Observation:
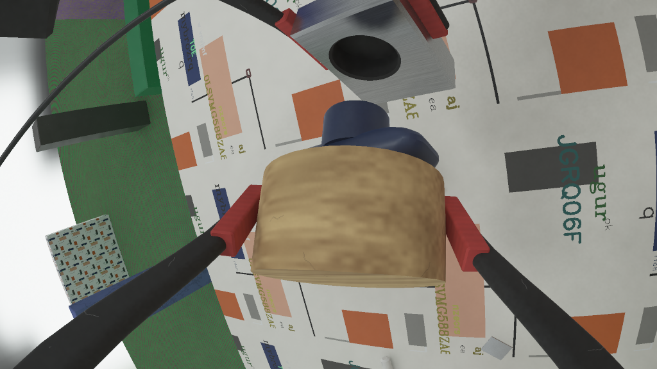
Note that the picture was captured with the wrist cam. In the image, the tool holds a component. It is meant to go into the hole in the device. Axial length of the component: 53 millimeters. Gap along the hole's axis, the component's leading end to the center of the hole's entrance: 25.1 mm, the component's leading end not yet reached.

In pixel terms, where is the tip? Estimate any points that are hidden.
[356, 117]
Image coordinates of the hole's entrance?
[364, 59]
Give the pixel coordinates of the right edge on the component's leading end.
[387, 120]
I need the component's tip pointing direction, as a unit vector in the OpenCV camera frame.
[0.07, -0.94, 0.34]
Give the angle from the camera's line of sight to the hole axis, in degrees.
51°
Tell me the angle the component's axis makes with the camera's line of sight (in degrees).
58°
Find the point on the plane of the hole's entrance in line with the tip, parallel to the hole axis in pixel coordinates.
[364, 59]
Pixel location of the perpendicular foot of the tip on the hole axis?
[356, 117]
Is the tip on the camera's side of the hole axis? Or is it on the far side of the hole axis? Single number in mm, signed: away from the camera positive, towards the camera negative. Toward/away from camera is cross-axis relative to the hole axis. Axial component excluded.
0
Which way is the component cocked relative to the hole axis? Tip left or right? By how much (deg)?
left, 5°
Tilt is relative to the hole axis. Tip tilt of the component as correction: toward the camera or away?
As correction, the tip should be tilted 3° toward the camera.
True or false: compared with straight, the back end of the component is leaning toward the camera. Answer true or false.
true
